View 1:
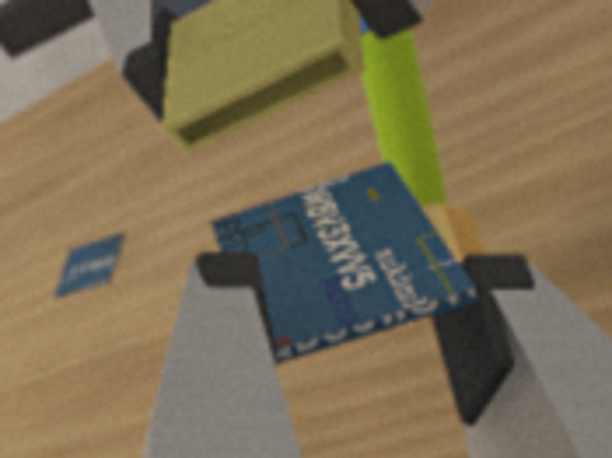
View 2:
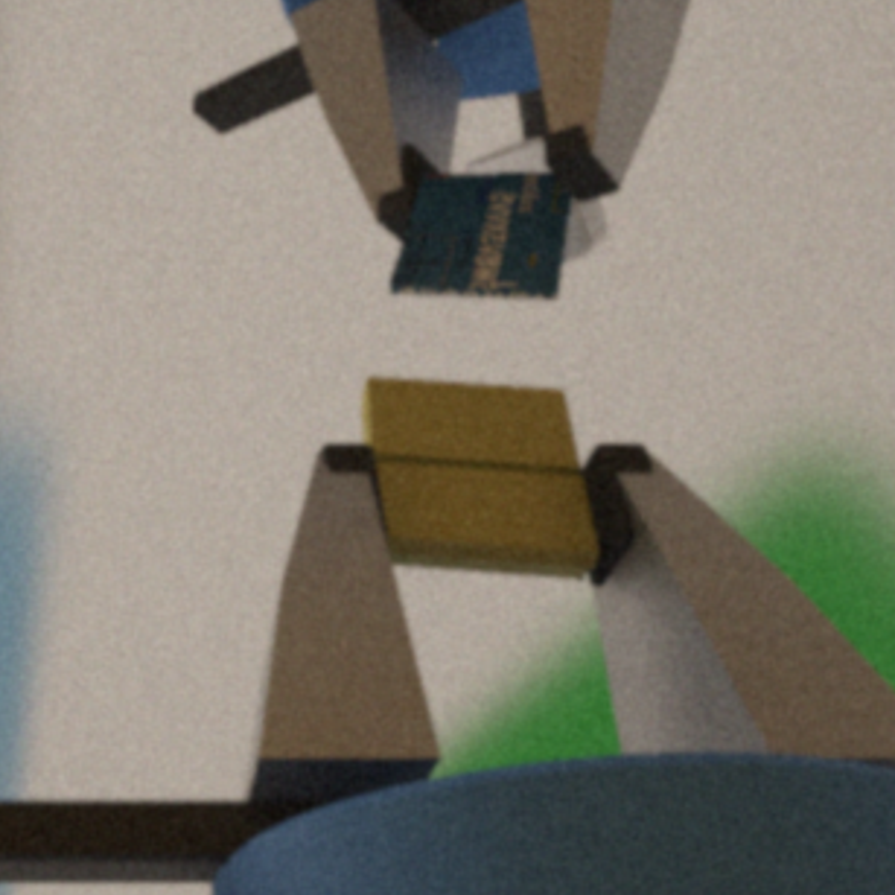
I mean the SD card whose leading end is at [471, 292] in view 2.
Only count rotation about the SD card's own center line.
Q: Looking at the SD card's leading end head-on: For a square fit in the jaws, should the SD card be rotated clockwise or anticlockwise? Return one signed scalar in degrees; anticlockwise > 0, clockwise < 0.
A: +22.8

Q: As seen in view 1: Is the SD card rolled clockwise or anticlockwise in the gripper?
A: anticlockwise

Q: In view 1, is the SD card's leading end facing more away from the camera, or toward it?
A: away

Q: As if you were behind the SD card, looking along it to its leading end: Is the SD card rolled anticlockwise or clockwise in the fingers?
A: anticlockwise

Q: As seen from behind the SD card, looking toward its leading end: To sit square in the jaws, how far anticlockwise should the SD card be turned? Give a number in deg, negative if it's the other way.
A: -22.8
